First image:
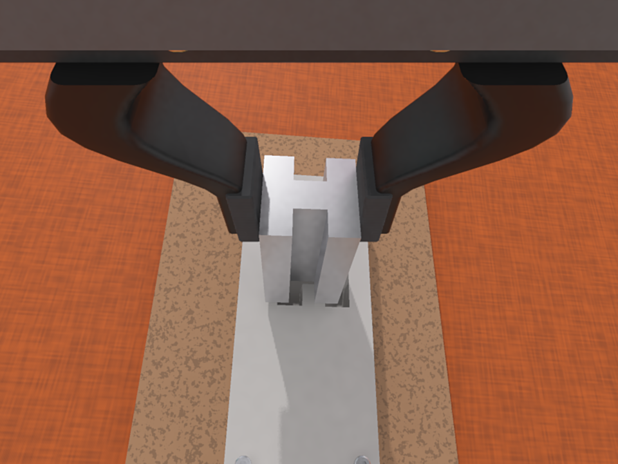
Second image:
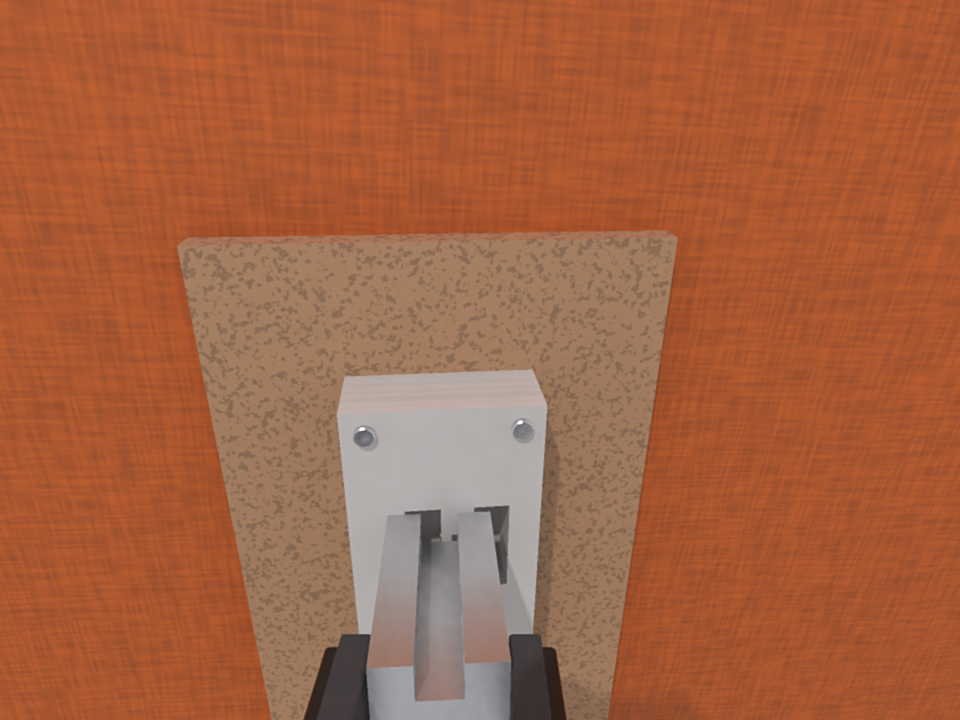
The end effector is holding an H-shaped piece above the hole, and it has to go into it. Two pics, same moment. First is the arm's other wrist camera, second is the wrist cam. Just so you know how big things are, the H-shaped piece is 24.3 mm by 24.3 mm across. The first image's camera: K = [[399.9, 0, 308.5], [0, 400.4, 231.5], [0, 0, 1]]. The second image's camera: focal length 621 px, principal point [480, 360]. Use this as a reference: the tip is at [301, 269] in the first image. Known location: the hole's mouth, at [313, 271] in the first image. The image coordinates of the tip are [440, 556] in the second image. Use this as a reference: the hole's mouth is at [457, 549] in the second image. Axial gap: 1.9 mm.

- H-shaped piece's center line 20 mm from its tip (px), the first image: [304, 242]
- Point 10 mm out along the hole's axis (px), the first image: [317, 262]
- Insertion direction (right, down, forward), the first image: [-0.10, 0.40, 0.91]
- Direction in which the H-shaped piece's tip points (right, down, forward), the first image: [-0.06, 0.50, 0.86]
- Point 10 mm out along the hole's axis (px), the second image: [460, 579]
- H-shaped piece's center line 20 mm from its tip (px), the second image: [440, 615]
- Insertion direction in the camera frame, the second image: [-0.10, -0.42, 0.90]
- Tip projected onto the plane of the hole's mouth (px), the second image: [439, 551]
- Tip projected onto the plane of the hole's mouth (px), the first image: [301, 271]
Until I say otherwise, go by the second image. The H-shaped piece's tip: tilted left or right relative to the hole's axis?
Right
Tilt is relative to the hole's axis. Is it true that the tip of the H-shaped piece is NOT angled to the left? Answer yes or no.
yes
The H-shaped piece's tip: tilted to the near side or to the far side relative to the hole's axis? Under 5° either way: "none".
Far side
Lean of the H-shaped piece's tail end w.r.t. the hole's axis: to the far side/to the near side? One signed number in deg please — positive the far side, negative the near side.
-6.1
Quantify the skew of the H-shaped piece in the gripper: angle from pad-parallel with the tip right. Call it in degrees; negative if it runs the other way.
-3.6
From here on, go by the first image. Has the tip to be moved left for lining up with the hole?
No
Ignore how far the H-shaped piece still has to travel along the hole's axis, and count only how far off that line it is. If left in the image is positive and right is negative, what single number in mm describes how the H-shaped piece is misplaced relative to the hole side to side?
+4.2 mm
